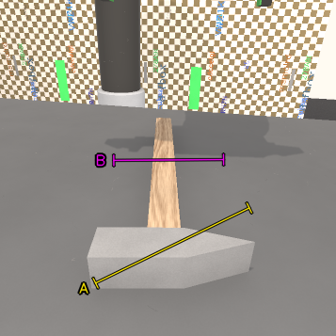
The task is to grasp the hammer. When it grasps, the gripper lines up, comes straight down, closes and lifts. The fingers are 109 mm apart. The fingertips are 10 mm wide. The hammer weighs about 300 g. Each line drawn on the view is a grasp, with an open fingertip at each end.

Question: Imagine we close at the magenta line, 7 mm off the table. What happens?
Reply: It swings in the fingers, since they grip too far from its center of mass.
